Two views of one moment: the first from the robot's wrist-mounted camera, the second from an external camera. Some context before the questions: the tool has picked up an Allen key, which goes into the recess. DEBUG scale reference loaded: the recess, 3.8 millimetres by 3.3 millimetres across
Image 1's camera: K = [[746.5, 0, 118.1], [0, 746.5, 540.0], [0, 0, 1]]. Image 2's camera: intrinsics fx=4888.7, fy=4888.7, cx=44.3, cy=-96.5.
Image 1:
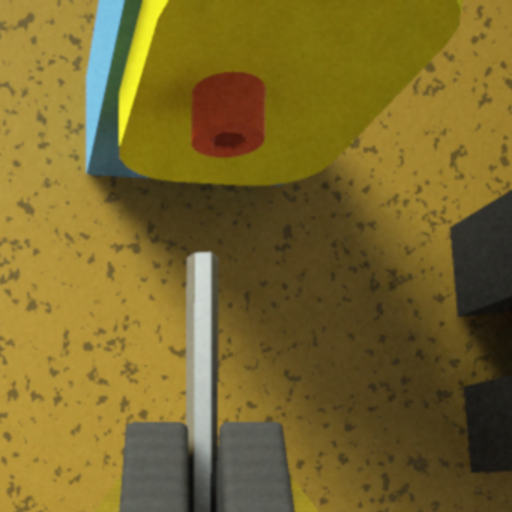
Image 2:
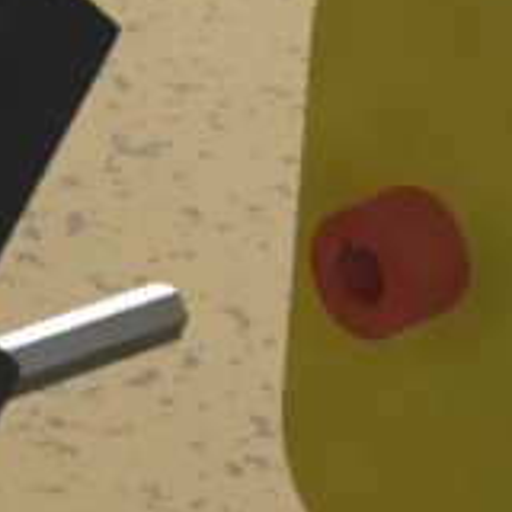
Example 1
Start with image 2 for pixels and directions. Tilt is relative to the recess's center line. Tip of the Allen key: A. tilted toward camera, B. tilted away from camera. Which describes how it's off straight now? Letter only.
B
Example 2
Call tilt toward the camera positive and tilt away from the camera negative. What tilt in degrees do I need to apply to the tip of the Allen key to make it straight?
+2°
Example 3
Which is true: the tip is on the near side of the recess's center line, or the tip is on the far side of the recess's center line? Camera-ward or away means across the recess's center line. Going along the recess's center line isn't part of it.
far side
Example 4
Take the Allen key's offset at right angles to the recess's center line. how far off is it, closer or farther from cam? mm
farther, 2 mm
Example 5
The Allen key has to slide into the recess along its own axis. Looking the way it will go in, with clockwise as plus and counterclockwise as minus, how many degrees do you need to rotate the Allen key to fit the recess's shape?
+12°
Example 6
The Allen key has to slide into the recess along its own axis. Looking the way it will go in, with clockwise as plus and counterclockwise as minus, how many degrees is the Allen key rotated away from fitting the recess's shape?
-12°
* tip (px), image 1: (202, 256)
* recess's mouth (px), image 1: (227, 141)
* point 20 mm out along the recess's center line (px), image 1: (225, 344)
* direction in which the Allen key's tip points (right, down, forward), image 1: [0.00, -1.00, -0.01]
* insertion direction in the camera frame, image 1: [0.00, -1.00, -0.07]
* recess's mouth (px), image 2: (358, 275)
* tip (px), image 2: (170, 311)
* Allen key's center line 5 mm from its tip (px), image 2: (100, 335)
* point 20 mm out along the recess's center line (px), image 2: (86, 393)
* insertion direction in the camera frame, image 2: [0.73, -0.25, 0.64]
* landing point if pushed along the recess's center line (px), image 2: (323, 246)
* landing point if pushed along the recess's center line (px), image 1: (203, 136)
